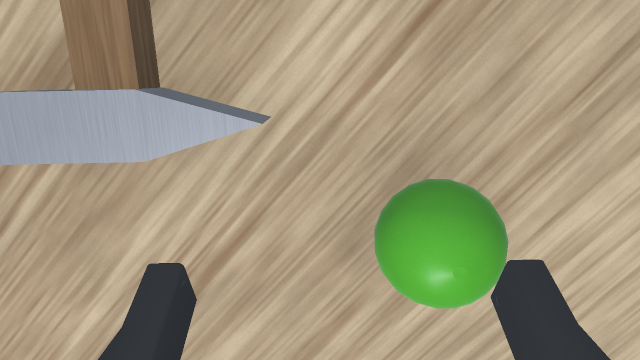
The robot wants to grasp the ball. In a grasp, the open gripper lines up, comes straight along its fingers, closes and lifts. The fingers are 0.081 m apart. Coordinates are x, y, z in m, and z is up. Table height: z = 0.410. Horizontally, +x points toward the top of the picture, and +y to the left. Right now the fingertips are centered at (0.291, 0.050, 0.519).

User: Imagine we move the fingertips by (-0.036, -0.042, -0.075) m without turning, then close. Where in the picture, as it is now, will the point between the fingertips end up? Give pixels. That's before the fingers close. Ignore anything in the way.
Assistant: (420, 268)

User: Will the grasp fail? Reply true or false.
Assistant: false

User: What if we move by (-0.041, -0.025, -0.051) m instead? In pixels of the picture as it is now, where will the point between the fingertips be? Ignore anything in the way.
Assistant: (395, 306)

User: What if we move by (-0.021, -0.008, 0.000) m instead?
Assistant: (370, 348)

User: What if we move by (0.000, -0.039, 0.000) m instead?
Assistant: (490, 281)

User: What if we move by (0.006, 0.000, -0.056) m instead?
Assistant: (336, 196)
